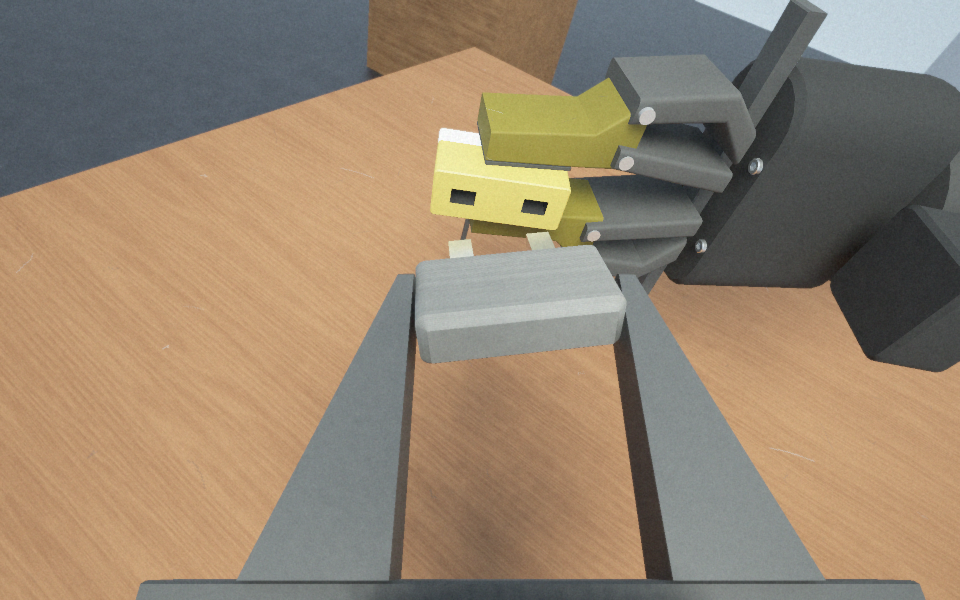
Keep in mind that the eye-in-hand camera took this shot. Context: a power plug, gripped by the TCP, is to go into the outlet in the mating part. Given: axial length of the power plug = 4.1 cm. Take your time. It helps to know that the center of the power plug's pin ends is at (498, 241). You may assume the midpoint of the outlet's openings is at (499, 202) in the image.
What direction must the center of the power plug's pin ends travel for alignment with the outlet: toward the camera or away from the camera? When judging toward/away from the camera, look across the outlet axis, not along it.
toward
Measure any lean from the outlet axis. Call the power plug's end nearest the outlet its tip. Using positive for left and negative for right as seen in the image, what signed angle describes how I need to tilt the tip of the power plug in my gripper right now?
-7°
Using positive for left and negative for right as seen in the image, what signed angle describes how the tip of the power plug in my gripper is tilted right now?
7°
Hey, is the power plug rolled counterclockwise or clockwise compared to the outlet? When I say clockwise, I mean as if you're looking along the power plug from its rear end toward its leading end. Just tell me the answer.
counterclockwise
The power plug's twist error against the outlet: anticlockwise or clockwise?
The twist error is anticlockwise.
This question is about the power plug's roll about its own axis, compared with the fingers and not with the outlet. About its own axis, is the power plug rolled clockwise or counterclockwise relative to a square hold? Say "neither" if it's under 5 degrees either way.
neither
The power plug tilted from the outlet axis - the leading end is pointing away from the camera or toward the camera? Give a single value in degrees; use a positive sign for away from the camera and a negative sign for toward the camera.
12
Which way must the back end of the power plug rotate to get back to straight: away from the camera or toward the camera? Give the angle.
Away from the camera, 12°
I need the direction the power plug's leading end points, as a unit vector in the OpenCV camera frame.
[-0.10, -0.59, 0.80]
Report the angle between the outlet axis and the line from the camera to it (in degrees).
37 degrees
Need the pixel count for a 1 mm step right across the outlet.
3.3
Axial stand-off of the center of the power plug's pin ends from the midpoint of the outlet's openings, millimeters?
15.2 mm
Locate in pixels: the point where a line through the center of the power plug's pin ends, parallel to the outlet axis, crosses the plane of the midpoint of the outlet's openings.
(497, 208)
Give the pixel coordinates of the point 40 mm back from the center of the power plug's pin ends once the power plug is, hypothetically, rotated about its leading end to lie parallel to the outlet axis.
(500, 359)
